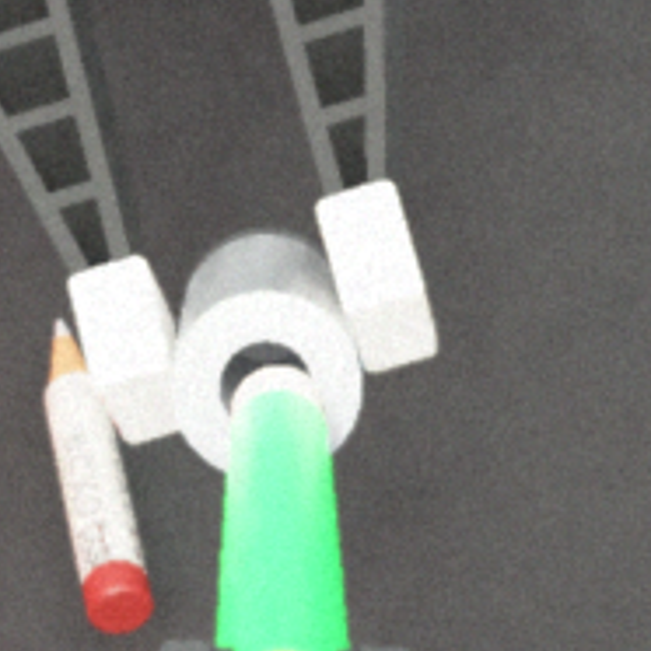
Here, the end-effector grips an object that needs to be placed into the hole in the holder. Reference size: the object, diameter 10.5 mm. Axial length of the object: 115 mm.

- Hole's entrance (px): [265, 387]
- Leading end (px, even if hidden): [278, 411]
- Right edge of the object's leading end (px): [316, 411]
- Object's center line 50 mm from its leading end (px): [280, 536]
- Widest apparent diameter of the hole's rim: 95 px
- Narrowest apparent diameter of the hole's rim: 93 px
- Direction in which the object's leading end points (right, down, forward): [0.00, -0.36, 0.93]
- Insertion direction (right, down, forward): [0.00, -0.35, 0.94]
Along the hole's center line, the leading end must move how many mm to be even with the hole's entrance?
Hard to tell from nearly end-on: about 0 to 29 mm. A look from the side would help.
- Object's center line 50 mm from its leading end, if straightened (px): [281, 534]
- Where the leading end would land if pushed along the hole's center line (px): [278, 388]
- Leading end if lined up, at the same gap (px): [265, 410]
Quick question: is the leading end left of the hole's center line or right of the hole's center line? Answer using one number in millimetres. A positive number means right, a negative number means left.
1
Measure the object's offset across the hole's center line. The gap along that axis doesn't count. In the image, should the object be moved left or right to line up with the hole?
Left
